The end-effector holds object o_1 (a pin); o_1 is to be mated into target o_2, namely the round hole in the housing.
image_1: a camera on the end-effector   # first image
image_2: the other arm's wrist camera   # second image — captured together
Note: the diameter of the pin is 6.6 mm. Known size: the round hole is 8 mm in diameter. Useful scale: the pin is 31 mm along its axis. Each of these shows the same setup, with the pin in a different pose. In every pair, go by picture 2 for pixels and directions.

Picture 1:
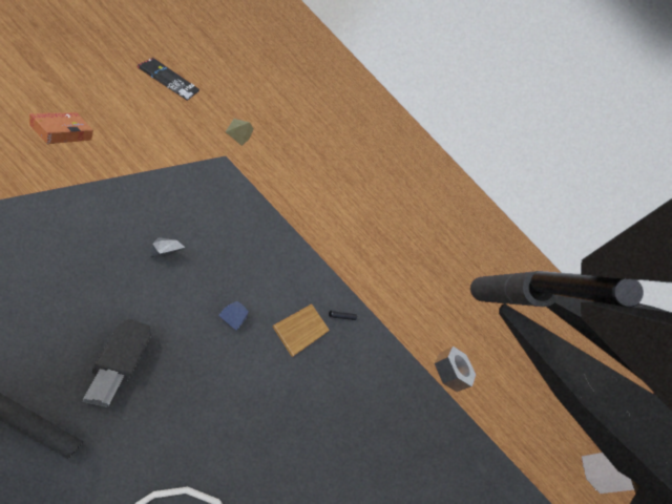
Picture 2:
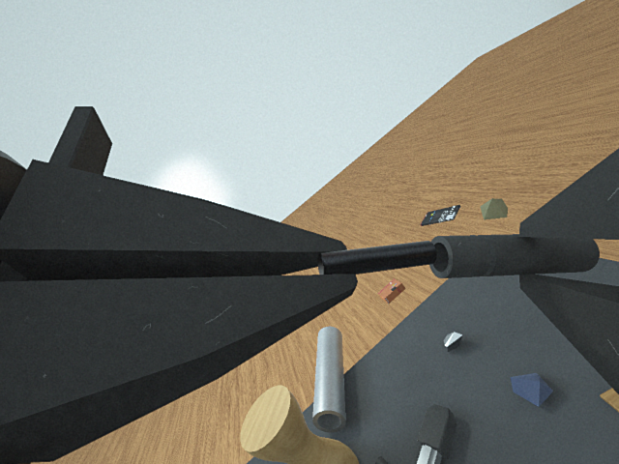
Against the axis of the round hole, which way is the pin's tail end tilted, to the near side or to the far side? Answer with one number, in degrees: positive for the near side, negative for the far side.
3
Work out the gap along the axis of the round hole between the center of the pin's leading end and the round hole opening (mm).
1

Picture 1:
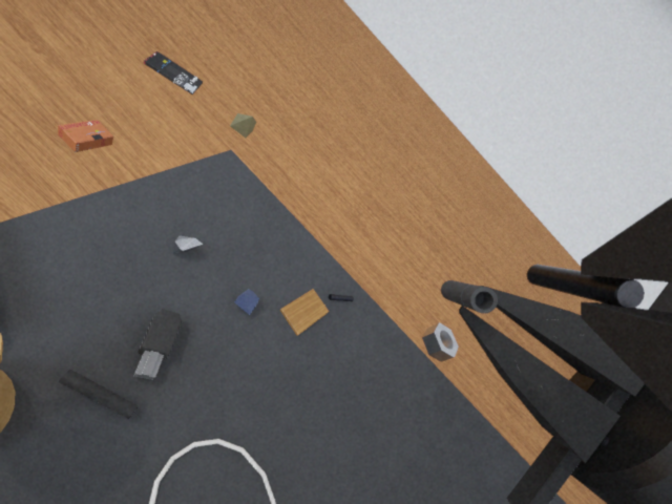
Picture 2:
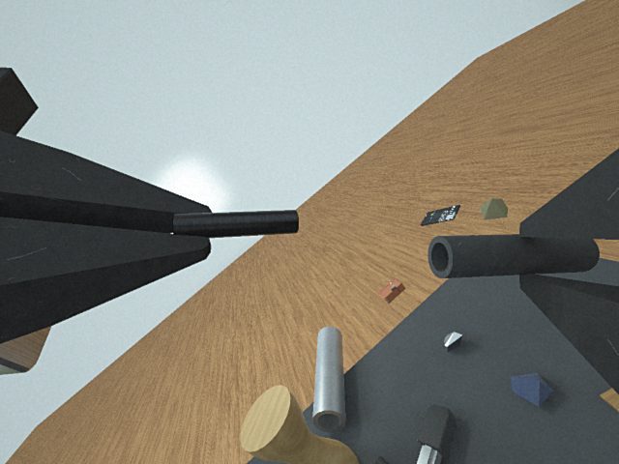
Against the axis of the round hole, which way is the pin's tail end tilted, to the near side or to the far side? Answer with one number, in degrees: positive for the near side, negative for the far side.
6
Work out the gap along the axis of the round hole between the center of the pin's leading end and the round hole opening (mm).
38

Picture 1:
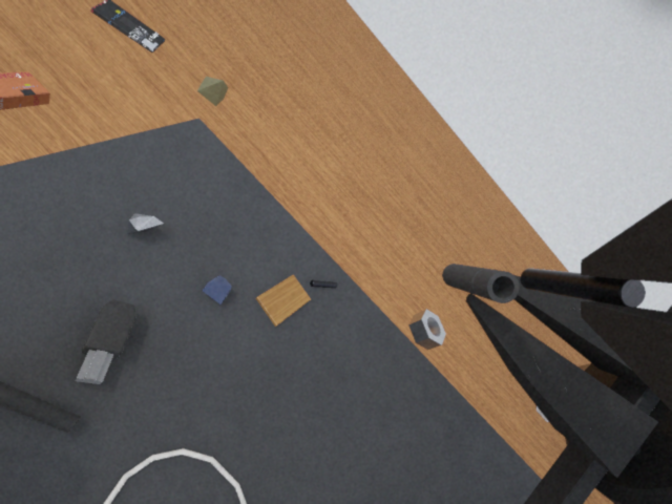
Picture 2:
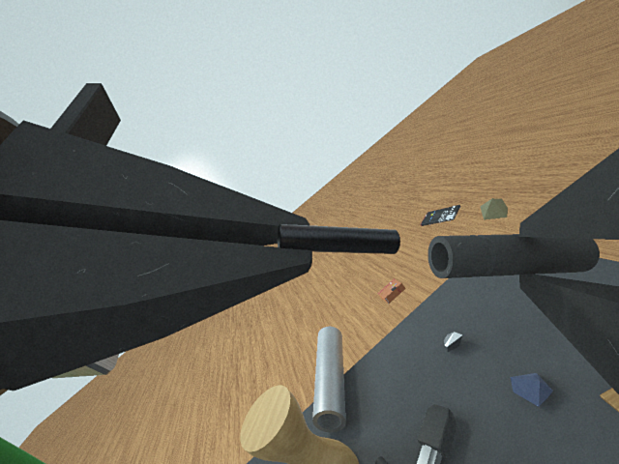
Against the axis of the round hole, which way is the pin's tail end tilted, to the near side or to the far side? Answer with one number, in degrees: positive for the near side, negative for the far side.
4
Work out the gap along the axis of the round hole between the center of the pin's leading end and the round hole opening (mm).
12

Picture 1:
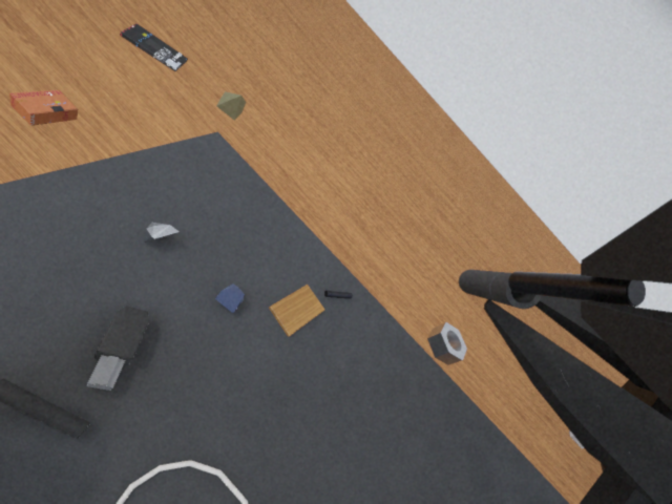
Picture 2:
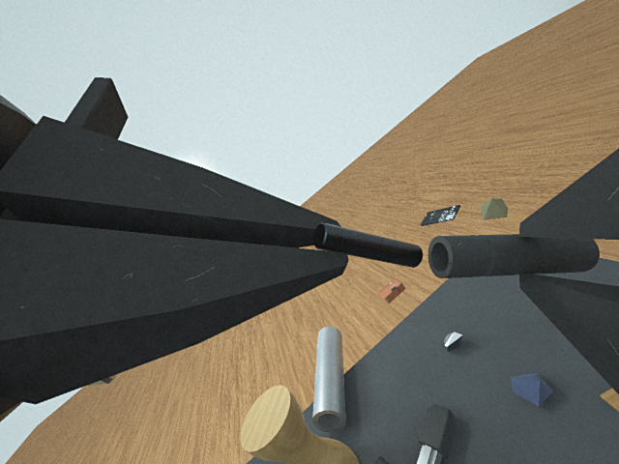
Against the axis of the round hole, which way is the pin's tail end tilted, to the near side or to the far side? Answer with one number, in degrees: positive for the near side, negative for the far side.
17
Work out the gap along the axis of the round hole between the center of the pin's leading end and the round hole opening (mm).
4

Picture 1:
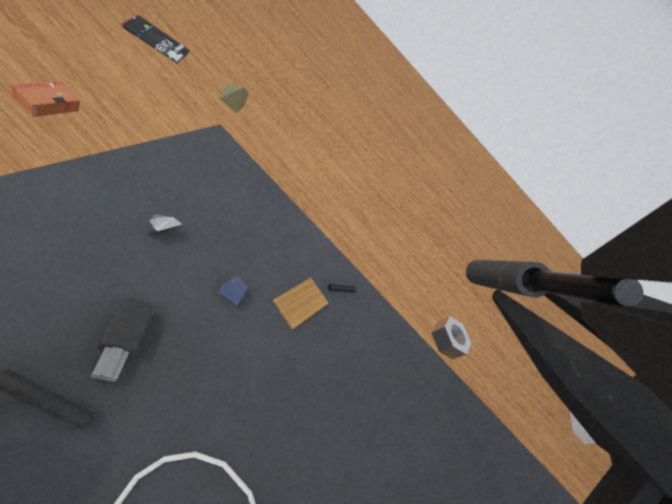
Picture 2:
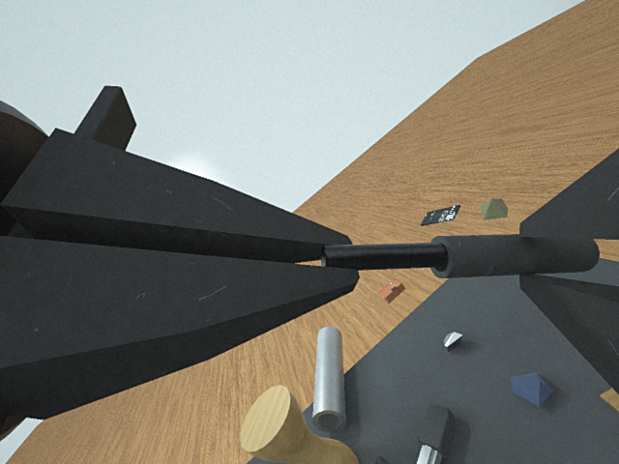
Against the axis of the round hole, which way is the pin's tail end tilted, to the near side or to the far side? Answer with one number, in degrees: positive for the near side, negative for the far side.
0
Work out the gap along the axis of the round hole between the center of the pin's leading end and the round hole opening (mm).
1
